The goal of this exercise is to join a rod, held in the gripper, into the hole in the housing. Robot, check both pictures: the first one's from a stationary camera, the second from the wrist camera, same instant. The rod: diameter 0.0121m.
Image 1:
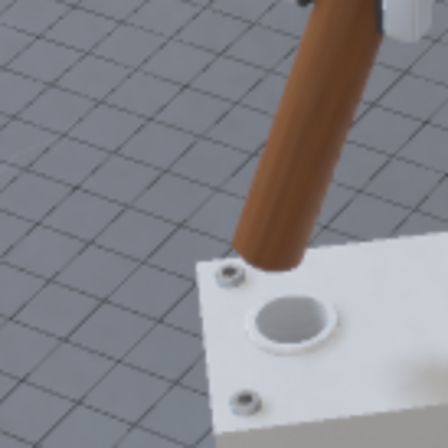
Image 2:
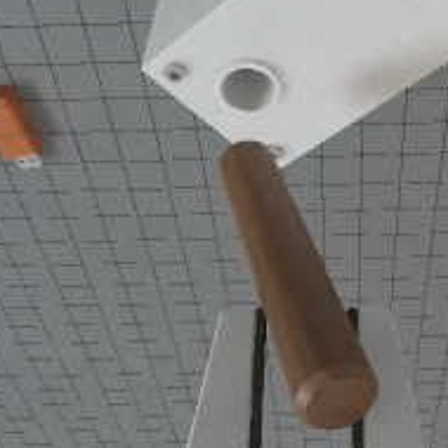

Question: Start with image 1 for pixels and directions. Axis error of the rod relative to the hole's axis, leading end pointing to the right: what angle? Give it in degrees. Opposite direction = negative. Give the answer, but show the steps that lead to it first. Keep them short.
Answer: Leading end at (265, 255)
30 mm back along its center line: (317, 107)
If it were straight, that would be at (251, 108)
The difference has a component of 66.3 px to the right
At about 6.33 px/mm, that's 66.3 / 6.33 = 10.5 mm
Its tail end leans asin(10.5 / 30) = 20° that way, so its leading end points to the left
Answer: -20

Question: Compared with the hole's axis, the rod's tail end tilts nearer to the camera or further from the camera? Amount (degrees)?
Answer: 3° further

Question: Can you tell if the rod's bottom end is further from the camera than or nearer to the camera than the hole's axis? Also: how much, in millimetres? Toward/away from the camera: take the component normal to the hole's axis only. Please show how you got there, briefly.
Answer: Image 1: leading end at (265, 255), hole at (292, 319)
Image 2: leading end at (245, 162), hole at (248, 90)
Let g be the gap along the axis, d the offset away from image 1's camera, and s the offset to the right in image 1
s ≈ -3.4 mm
In image 1 it looks 10.8 mm out along the axis: 0.76 g + 0.65 d = 10.8
In image 2 it looks 15.5 mm out along the axis: 0.62 g - 0.55 d - 0.57 s = 15.5
Solving: g = 18.0 mm, d = -4.4 mm
Answer: 4.4 mm nearer

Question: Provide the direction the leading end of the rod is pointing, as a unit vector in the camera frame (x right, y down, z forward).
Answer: [-0.32, 0.83, 0.46]

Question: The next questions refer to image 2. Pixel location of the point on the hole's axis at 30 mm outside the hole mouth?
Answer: (239, 182)

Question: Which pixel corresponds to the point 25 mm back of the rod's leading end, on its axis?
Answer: (269, 222)

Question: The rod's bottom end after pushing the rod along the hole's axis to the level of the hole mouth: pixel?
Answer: (250, 109)

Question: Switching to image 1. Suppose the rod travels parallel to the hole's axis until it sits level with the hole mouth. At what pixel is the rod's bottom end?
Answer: (273, 338)
